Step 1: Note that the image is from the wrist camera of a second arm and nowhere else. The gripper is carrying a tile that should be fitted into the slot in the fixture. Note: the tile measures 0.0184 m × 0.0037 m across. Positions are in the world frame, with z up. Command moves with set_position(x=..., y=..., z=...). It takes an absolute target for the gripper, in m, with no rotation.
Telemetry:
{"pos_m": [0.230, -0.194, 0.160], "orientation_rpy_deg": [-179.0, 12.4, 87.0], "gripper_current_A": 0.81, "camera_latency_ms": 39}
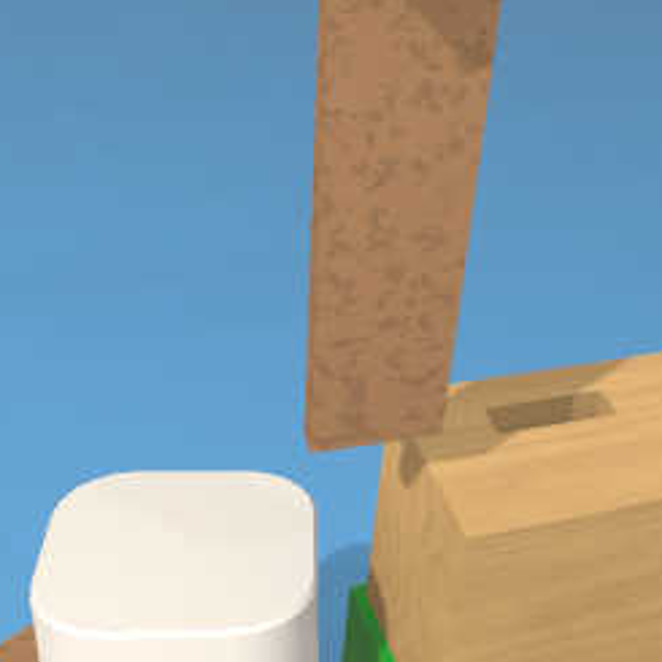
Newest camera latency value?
39 ms
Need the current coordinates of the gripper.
[0.230, -0.194, 0.160]
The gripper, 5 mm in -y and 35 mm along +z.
set_position(x=0.230, y=-0.199, z=0.195)
